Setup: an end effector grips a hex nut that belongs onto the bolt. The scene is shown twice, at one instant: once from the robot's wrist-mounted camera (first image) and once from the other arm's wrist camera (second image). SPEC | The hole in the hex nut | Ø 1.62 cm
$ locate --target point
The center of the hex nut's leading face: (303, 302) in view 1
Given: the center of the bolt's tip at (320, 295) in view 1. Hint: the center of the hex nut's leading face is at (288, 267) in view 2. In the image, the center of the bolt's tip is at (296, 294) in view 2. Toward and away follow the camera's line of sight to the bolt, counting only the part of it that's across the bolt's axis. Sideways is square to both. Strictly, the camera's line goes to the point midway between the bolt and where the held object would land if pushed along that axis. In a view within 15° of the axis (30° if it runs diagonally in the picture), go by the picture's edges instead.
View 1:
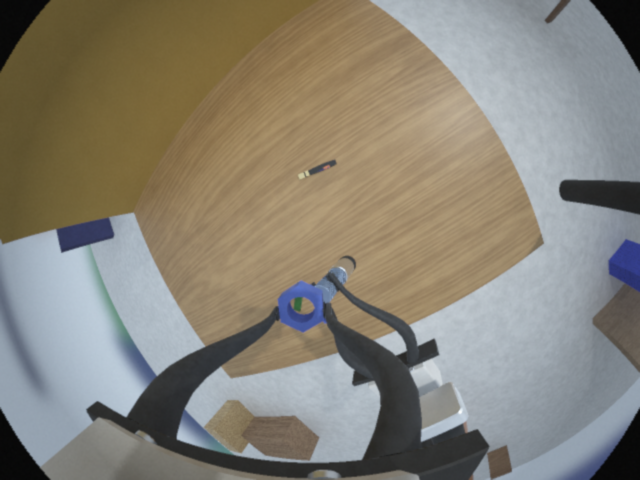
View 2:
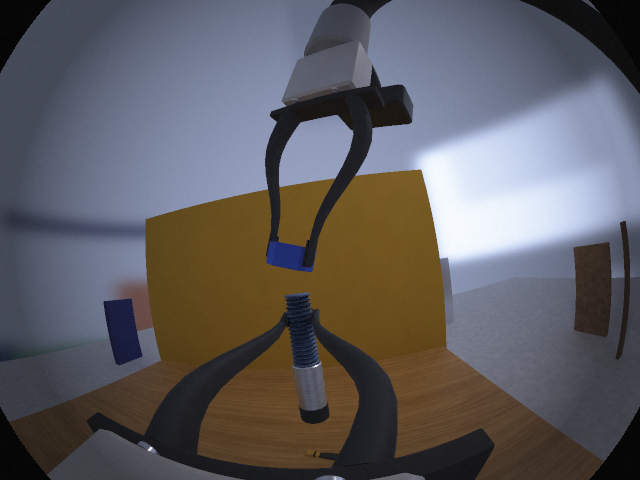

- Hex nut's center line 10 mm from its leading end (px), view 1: (301, 308)
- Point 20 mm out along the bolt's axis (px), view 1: (309, 308)
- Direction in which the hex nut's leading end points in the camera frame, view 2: [-0.19, 0.98, -0.09]
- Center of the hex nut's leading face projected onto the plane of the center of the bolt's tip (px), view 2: (291, 294)
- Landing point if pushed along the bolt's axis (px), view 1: (312, 293)

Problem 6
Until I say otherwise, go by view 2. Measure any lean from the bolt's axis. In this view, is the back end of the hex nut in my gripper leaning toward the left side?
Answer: No

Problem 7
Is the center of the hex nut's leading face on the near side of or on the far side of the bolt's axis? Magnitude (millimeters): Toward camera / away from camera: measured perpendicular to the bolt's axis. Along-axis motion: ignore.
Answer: 5.0 mm to the far side

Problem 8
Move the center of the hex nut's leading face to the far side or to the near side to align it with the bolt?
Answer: Near side

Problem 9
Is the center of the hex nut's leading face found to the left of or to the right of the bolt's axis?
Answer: Left

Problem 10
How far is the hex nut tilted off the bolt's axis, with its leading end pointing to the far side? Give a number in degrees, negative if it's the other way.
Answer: 7.6

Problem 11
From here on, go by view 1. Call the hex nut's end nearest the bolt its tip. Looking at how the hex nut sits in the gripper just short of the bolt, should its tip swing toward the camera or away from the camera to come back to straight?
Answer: Its tip should swing 16.5° toward the camera.

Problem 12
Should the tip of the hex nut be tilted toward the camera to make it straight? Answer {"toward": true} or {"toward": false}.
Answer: {"toward": true}
